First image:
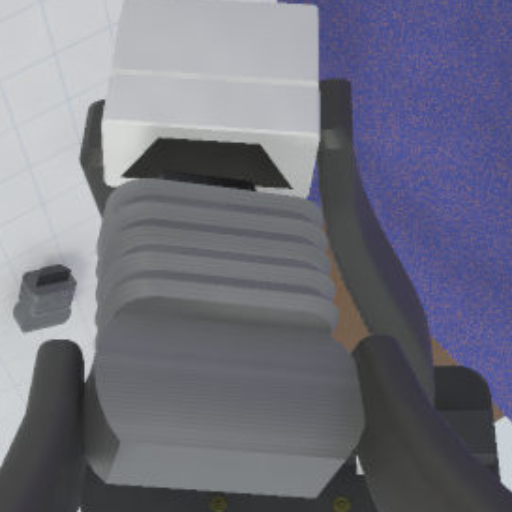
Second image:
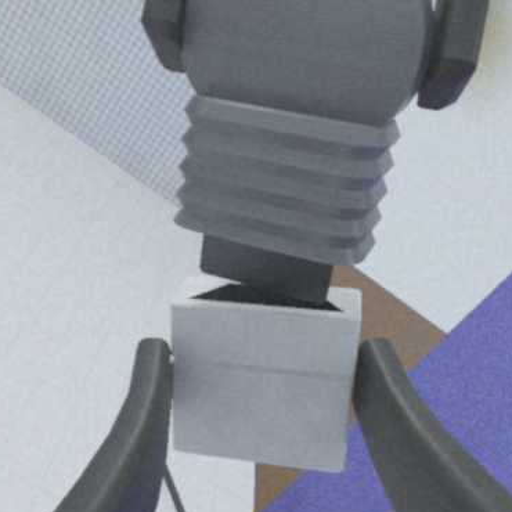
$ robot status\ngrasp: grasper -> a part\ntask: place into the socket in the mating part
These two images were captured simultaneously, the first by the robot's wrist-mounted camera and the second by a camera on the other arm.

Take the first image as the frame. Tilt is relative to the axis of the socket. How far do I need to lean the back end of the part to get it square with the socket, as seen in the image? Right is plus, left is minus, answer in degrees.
-6°

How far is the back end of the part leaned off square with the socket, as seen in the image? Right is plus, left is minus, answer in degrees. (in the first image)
6°

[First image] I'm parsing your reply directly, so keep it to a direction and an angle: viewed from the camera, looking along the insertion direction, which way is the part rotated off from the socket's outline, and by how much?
clockwise 11°

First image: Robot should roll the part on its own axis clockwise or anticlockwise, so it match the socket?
anticlockwise

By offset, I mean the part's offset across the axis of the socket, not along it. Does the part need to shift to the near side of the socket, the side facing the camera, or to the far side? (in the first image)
near
